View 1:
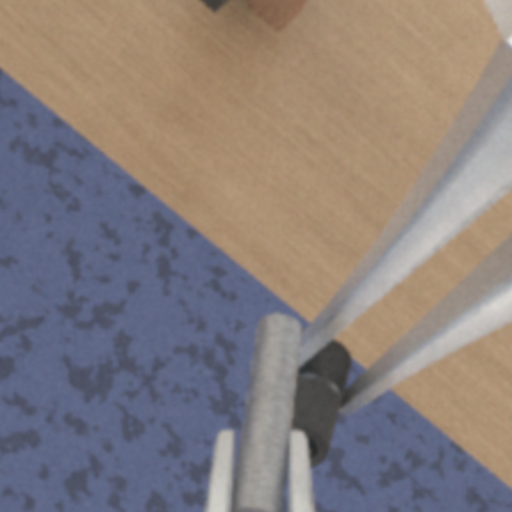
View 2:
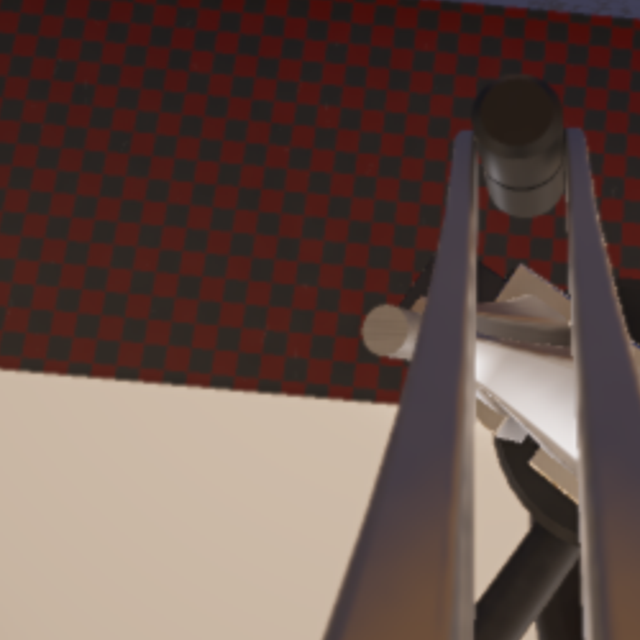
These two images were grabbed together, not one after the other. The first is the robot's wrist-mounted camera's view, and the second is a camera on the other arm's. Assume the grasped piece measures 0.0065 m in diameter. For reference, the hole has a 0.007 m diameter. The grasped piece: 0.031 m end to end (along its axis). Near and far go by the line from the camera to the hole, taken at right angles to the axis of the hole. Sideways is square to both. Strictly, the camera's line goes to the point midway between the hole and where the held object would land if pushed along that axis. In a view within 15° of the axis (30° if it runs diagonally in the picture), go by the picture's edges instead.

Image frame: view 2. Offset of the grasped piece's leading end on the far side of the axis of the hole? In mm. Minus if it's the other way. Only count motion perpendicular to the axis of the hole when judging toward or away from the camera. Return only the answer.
-10.5
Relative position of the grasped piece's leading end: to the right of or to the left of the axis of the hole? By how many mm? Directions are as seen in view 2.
Left, 25.1 mm
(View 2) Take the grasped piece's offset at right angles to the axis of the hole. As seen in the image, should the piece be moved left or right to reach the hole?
Right
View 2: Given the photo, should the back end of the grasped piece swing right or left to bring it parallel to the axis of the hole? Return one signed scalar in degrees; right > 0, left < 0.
-15
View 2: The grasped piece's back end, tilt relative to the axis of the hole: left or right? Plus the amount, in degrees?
Right, 15°
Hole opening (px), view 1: [296, 446]
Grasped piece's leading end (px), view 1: [279, 328]
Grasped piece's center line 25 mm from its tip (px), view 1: [259, 479]
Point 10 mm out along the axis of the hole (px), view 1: [283, 490]
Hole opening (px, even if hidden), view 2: [525, 179]
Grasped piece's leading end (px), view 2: [385, 330]
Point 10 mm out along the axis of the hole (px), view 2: [528, 202]
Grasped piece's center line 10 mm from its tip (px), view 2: [413, 335]
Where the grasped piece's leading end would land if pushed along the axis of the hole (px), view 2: [381, 326]
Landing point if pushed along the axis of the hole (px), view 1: [283, 317]
